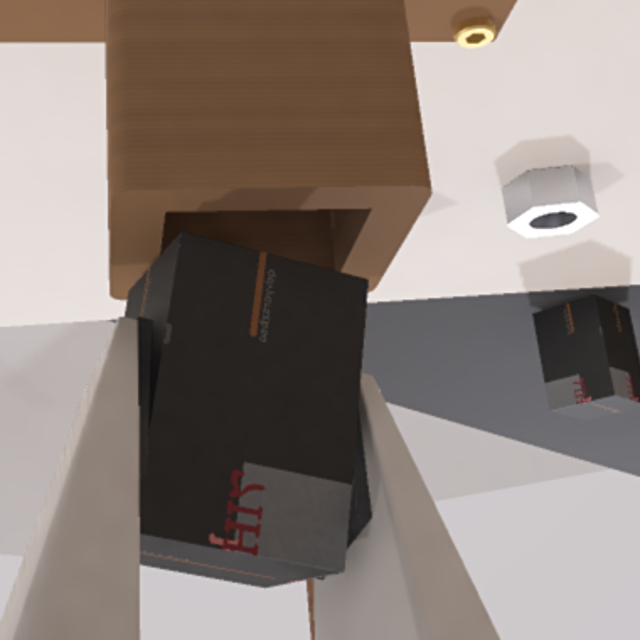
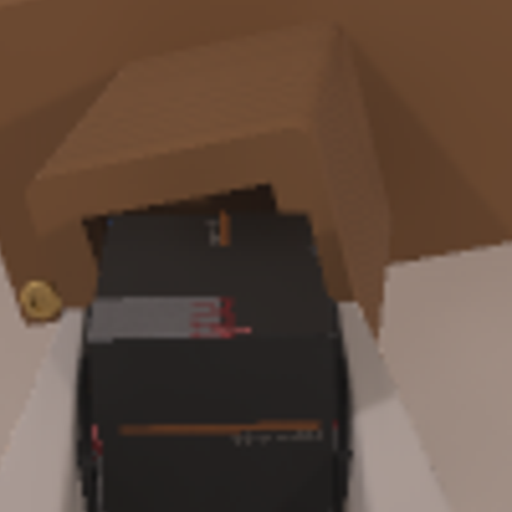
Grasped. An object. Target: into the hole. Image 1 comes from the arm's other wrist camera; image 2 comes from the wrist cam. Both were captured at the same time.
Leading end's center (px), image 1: (243, 284)
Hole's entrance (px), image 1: (257, 248)
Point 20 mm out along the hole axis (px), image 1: (269, 409)
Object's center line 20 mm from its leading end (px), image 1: (221, 447)
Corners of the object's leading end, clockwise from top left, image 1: (181, 230), (369, 278), (294, 329), (128, 289)
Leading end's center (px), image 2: (210, 304)
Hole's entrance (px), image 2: (200, 290)
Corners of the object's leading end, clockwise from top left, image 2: (109, 215), (307, 210), (307, 386), (118, 391)
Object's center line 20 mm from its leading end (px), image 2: (212, 382)
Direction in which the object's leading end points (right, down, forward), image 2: [-0.01, -0.26, 0.96]
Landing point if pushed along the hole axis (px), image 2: (217, 287)
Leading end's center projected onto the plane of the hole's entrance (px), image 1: (240, 249)
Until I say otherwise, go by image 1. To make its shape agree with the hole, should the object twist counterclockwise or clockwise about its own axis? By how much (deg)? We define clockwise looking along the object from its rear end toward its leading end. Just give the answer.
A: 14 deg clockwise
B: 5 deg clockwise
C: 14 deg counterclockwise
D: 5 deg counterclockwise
C
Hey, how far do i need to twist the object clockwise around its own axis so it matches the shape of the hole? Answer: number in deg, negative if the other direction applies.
-14
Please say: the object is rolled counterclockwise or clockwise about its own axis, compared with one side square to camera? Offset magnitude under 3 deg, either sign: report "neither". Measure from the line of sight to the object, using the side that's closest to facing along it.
Clockwise
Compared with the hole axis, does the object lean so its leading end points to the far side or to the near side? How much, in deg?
1 deg to the far side
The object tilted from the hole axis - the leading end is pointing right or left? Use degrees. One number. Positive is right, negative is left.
11
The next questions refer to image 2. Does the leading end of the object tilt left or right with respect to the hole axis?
Left
